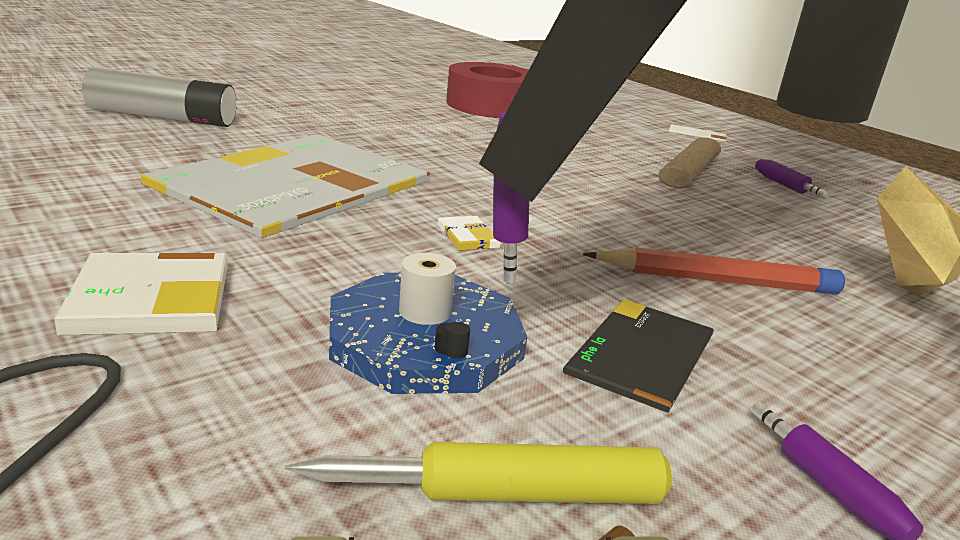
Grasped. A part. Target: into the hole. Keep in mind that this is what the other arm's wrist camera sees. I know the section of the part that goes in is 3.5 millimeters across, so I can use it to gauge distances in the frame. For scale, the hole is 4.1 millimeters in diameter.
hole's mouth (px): [429, 264]
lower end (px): [509, 281]
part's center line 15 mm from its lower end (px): [510, 232]
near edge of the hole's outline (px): [428, 267]
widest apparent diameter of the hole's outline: 15 px
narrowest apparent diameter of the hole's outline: 6 px
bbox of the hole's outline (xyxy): [421, 261, 436, 267]
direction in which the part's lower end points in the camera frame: [0.01, 0.87, 0.49]
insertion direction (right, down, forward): [-0.10, 0.89, 0.44]
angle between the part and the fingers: 31.8 degrees
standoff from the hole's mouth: 0.3 mm
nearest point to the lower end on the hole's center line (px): [429, 263]
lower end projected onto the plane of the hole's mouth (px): [509, 282]
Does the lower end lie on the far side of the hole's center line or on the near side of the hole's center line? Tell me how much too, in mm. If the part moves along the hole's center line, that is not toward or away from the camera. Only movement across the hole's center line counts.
5.9 mm to the near side
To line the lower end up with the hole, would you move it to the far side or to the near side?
far side
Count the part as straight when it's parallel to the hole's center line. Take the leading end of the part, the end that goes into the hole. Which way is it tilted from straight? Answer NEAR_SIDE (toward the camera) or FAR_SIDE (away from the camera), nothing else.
FAR_SIDE
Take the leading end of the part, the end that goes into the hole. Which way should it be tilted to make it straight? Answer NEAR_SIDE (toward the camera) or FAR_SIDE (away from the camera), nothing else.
NEAR_SIDE
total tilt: 7.2 degrees
